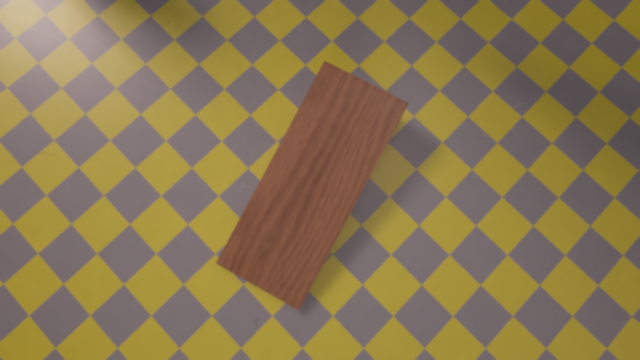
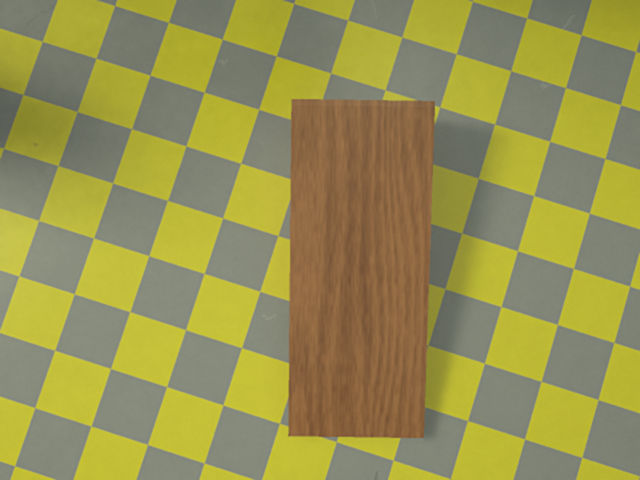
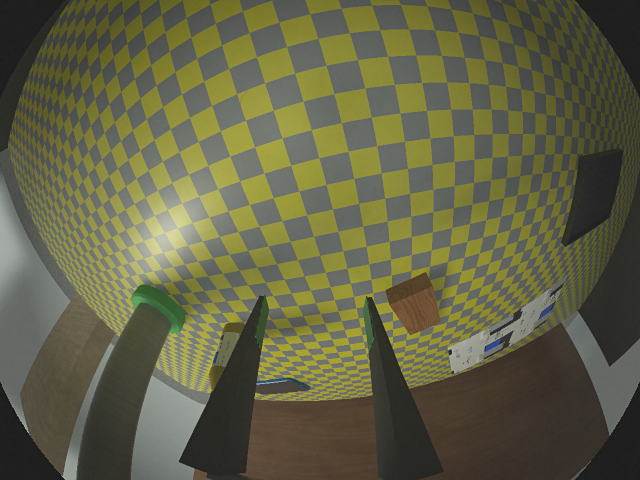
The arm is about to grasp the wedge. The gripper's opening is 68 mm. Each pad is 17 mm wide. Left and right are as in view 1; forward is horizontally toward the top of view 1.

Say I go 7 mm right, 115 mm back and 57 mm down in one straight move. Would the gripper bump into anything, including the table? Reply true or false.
true
